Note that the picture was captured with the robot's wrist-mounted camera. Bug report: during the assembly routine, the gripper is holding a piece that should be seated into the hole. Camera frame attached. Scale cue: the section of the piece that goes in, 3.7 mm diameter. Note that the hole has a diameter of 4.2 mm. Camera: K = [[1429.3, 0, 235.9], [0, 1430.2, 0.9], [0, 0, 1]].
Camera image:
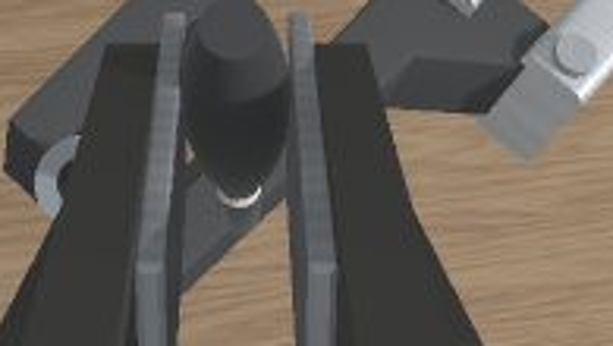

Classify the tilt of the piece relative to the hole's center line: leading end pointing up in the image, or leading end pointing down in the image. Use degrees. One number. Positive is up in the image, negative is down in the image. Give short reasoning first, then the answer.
Leading end at (239,215)
30 mm back along its center line: (235,86)
If it were straight, that would be at (240,151)
The difference has a component of 65.8 px up in the image
At about 14.29 px/mm, that's 65.8 / 14.29 = 4.6 mm
Its rear end leans asin(4.6 / 30) = 9° that way, so its leading end points down in the image
Final answer: -9
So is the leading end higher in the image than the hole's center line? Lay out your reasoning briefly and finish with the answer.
Leading end at (239,215), hole at (81,181)
Gap along the axis ≈ 0.8 mm
Pushed straight in, it lands at (239,216)
Its miss has a component of 34.6 px down in the image
Scale that way ≈ 11.2 px/mm
Offset = 34.6 / 11.2 = 3.1 mm
Final answer: no
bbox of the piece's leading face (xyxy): [219, 195, 260, 235]
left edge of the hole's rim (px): (58,181)
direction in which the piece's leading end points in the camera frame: [0.01, 0.43, 0.90]
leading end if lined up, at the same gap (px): (80,180)
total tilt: 9°
